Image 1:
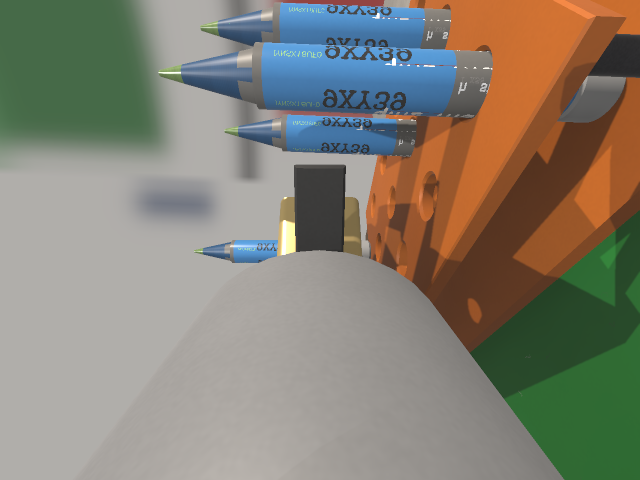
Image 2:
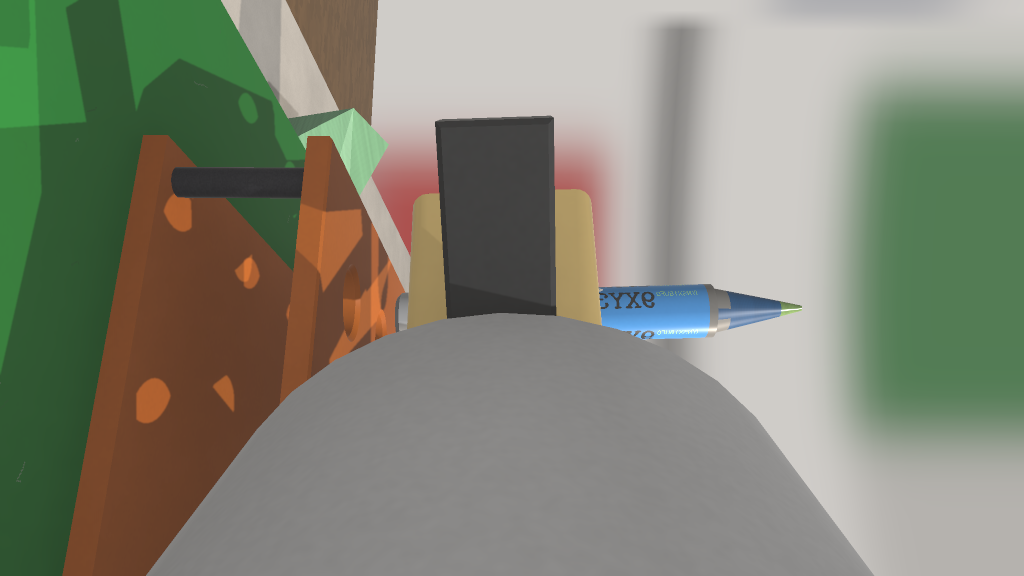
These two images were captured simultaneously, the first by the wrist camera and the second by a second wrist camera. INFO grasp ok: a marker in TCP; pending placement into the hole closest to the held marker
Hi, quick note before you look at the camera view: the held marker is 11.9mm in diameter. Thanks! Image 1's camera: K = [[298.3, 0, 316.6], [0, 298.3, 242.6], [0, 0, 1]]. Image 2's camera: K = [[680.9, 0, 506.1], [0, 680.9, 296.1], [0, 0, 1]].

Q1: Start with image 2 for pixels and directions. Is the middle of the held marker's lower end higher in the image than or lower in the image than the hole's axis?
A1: Higher

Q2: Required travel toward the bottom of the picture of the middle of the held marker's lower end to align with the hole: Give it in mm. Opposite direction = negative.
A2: 4.8

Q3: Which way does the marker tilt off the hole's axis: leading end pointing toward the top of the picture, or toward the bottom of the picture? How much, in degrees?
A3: 2° down

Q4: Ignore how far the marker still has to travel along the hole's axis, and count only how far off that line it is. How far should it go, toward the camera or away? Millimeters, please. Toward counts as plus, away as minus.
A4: +1.7 mm

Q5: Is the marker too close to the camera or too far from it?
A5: Too far
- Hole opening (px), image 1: x=378, y=246
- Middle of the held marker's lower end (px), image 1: x=369, y=251
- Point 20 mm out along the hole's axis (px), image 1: x=337, y=245
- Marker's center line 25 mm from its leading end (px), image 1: x=320, y=251
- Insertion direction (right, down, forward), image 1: [1.00, 0.04, 0.00]
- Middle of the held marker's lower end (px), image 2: x=398, y=319
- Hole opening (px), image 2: x=381, y=340
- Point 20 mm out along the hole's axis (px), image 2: x=471, y=341
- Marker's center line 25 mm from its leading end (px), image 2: x=510, y=316
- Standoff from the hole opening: 3.6 mm
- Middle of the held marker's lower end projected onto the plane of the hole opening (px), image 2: x=382, y=319
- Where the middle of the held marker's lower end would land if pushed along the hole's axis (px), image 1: x=376, y=252
